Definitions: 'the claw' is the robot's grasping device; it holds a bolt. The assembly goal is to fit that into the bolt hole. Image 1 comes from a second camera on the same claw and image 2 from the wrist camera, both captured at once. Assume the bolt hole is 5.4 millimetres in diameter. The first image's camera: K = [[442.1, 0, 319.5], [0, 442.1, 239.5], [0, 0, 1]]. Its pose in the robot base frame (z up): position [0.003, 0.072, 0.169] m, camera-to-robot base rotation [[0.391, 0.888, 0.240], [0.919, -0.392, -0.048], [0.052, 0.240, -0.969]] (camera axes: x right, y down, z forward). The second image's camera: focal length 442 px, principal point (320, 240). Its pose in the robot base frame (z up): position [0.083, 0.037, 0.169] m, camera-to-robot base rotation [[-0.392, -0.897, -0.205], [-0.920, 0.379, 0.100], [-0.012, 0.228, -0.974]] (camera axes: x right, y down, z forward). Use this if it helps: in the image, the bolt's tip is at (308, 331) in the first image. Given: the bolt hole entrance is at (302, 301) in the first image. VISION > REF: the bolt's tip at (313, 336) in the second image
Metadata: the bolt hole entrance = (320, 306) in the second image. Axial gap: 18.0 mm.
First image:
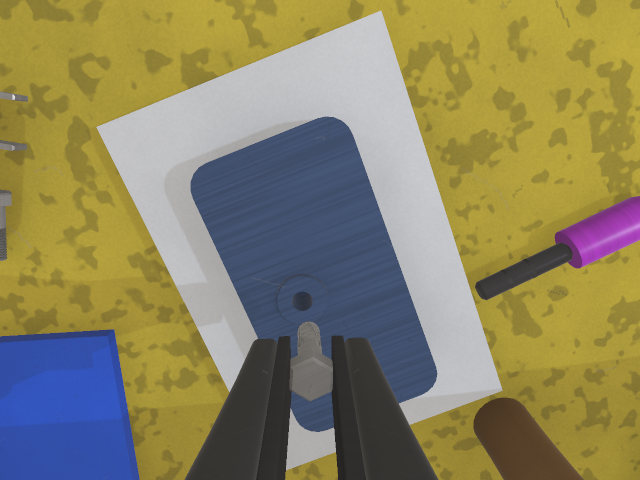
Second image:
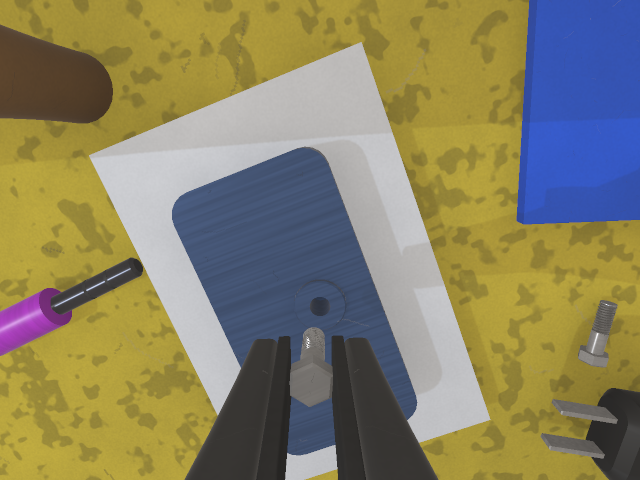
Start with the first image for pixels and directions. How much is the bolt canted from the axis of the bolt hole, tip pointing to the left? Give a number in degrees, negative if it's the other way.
0

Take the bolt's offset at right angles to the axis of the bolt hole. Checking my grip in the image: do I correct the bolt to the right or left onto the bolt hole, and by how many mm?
Left, 1 mm

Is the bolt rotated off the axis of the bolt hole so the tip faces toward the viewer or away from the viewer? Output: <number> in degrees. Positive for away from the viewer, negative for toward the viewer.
0
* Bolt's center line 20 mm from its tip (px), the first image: (311, 380)
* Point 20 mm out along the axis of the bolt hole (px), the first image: (303, 335)
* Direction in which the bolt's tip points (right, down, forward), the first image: [-0.05, -0.24, 0.97]
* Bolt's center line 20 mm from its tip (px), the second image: (311, 386)
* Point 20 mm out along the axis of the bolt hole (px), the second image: (318, 340)
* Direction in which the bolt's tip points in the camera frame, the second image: [0.01, -0.23, 0.97]
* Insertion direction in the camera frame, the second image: [0.01, -0.23, 0.97]
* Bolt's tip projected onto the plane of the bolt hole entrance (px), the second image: (315, 306)
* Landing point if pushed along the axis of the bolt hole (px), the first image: (306, 301)

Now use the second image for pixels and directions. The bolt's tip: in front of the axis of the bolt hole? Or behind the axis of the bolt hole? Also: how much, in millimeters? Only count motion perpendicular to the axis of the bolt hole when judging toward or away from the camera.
0 mm

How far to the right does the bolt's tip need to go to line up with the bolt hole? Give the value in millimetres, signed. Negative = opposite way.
1

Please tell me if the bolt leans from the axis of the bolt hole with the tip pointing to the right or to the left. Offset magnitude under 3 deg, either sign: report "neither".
neither

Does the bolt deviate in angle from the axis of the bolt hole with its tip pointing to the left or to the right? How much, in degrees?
0 deg
